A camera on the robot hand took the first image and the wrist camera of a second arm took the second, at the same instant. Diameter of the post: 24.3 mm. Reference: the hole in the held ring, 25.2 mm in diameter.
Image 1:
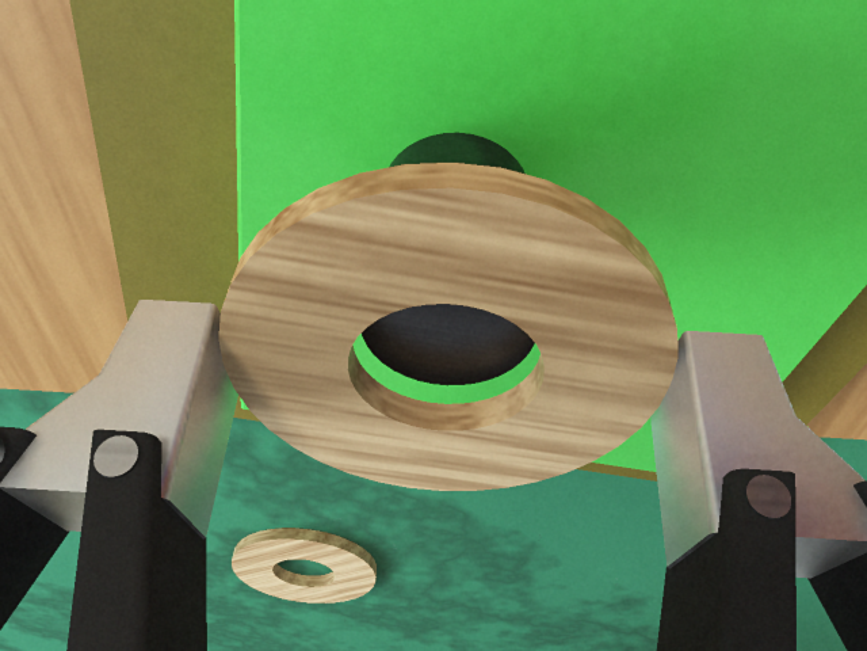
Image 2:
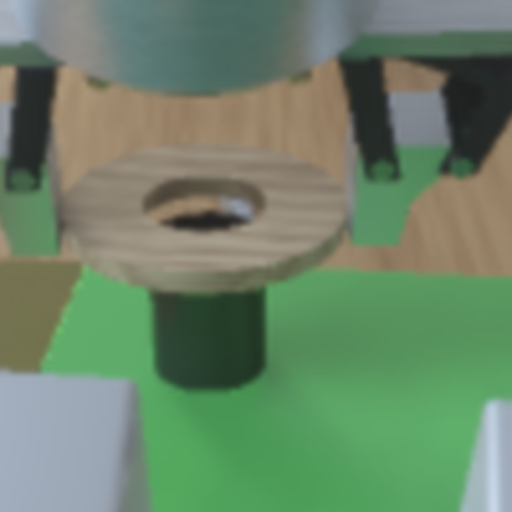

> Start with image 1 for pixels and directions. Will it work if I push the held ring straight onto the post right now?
Yes. It's lined up and straight, so slide it straight on.
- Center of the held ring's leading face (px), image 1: (446, 346)
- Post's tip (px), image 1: (448, 329)
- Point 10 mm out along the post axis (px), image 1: (445, 386)
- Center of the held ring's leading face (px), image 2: (205, 224)
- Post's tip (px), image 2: (206, 237)
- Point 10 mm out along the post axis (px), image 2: (204, 193)
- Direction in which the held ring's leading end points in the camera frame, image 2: [0.00, 0.83, 0.55]
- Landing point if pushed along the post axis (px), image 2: (205, 237)
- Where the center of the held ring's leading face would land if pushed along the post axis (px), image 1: (447, 329)
